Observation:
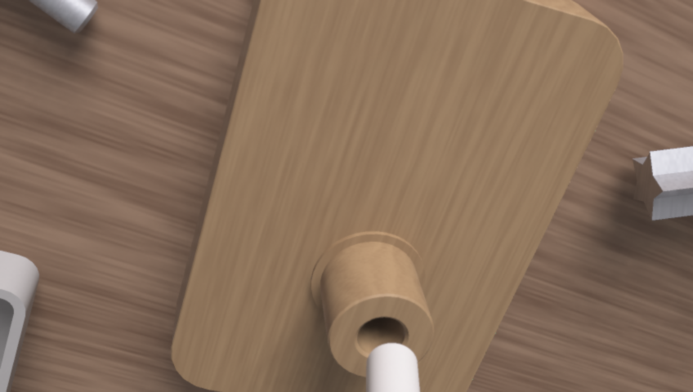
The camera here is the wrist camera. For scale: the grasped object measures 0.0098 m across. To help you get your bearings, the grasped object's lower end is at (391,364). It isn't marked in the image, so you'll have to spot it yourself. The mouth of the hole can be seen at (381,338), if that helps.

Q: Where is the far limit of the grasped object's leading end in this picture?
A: (396,385)
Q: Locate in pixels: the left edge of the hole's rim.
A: (357,344)
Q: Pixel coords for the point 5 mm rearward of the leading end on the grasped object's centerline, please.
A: (392,380)
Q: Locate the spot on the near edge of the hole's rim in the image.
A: (377,319)
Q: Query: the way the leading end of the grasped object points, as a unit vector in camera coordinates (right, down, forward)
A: [0.03, -0.40, 0.92]
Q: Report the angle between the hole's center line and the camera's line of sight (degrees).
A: 41°
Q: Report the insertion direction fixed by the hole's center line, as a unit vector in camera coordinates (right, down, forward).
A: [-0.11, -0.49, 0.86]
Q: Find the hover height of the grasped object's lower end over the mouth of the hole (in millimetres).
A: 12 mm
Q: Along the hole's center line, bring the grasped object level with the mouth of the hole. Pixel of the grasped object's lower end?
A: (382,325)
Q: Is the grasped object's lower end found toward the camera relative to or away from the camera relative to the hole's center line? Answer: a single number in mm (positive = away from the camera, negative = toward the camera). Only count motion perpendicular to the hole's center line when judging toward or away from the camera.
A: -3
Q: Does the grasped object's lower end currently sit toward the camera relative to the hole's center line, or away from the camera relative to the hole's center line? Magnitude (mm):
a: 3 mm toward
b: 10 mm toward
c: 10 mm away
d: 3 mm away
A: a
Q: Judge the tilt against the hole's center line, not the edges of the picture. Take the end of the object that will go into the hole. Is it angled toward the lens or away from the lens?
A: Away from the lens
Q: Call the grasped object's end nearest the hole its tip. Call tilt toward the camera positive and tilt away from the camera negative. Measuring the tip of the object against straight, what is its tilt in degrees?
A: -8°
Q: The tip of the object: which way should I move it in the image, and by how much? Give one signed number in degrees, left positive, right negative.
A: 7°
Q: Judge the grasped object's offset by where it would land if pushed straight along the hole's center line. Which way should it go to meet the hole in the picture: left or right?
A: Left
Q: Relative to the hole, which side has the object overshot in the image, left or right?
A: Right
